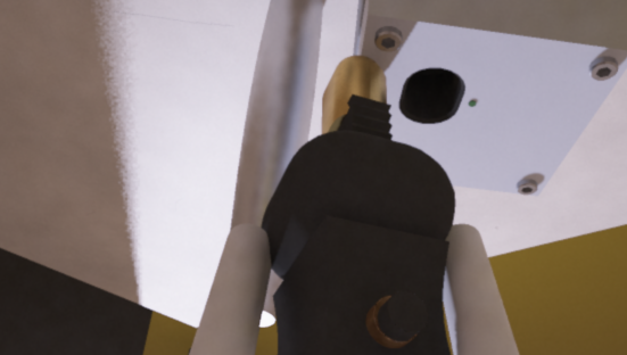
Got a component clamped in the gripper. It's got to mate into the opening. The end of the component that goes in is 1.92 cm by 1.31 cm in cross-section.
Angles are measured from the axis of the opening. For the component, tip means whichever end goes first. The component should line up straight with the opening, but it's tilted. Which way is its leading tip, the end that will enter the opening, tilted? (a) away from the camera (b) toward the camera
a

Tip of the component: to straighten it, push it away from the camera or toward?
Toward

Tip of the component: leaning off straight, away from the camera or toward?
Away

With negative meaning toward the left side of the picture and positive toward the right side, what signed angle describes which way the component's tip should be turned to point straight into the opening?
+5°

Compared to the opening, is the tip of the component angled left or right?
Left.

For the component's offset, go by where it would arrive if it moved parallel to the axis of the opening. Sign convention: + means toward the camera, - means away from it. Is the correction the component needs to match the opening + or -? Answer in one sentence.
The correction is -.

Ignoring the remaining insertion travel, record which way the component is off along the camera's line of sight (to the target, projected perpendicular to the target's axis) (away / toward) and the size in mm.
Toward, 6.2 mm

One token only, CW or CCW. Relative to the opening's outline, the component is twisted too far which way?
CW

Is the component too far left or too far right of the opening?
left

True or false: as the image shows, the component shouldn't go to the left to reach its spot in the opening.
True

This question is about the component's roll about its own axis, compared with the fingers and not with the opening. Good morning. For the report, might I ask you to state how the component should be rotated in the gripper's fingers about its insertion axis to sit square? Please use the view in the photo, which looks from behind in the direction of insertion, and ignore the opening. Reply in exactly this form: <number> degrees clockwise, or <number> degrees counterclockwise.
22 degrees counterclockwise

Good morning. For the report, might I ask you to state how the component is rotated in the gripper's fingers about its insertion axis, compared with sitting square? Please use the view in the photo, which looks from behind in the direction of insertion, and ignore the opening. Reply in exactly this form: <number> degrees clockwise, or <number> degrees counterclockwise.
22 degrees clockwise

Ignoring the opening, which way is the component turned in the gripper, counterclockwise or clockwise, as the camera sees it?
It's turned clockwise in the gripper.
